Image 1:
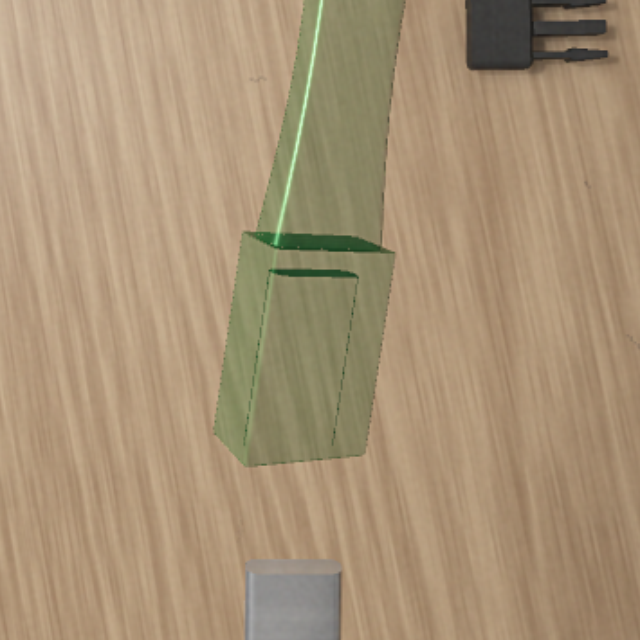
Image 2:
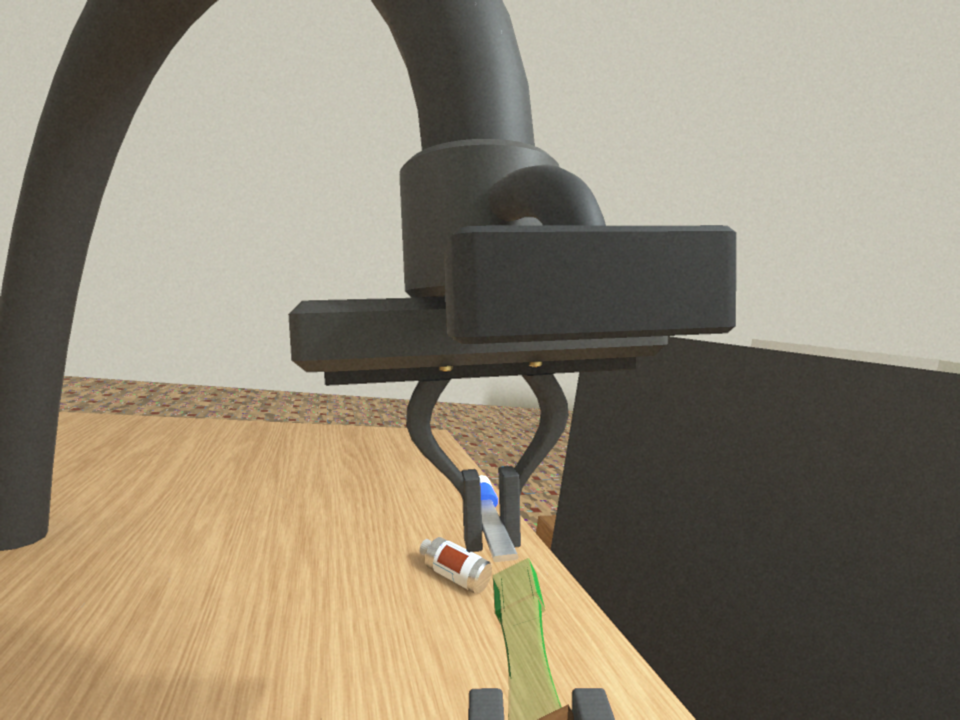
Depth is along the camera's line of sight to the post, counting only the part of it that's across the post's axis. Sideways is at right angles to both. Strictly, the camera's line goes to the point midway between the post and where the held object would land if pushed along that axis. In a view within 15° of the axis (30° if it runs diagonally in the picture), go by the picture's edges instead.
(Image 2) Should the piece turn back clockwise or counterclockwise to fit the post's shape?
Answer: clockwise
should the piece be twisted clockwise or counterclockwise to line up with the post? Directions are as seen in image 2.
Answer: clockwise
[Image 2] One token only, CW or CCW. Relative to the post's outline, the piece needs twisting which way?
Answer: CW
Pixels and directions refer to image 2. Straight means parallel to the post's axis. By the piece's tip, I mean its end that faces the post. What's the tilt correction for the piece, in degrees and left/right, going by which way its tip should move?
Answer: 7.9° left
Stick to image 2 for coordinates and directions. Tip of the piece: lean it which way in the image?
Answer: Left
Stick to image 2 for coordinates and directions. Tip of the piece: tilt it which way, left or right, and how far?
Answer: 7.9° to the left
